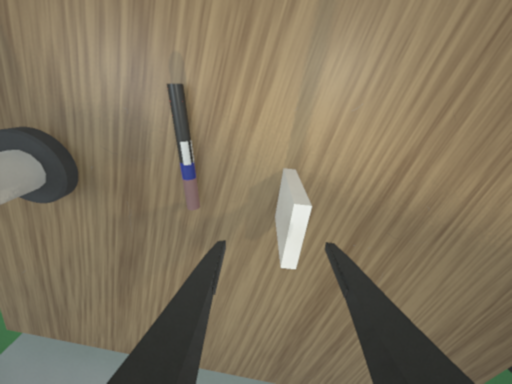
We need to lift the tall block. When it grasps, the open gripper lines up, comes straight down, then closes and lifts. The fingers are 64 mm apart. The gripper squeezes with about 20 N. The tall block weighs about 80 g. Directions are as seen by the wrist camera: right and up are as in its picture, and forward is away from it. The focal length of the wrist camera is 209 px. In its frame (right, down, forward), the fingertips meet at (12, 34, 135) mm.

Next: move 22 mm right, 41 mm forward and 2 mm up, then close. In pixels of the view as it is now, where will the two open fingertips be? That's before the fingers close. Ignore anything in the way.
(258, 229) and (334, 230)

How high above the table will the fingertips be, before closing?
93 mm

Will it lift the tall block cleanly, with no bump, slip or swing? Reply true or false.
false

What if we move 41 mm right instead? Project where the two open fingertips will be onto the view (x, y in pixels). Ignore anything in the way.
(289, 243) and (388, 245)

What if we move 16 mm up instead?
(226, 218) and (324, 220)
